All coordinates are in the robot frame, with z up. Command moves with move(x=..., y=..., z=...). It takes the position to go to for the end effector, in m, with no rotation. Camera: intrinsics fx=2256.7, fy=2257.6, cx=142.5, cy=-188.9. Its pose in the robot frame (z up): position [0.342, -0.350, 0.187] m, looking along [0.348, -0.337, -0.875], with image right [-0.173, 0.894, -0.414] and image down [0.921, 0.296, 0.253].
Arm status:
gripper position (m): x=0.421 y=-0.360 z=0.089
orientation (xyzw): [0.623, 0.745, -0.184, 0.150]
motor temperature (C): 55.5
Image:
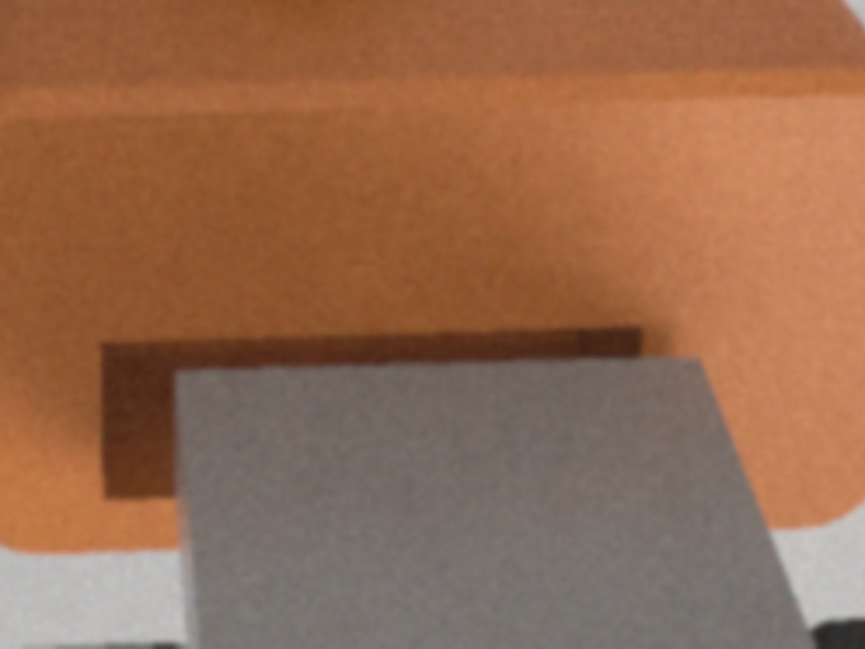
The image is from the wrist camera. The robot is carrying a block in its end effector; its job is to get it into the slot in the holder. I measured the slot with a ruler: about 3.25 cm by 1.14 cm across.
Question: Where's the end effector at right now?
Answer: x=0.421 y=-0.360 z=0.089

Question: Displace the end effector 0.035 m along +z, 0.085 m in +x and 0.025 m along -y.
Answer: move(x=0.506, y=-0.385, z=0.124)

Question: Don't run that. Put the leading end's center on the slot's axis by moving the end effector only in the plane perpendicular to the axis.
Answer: move(x=0.421, y=-0.363, z=0.091)

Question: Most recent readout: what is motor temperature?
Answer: 55.5 C
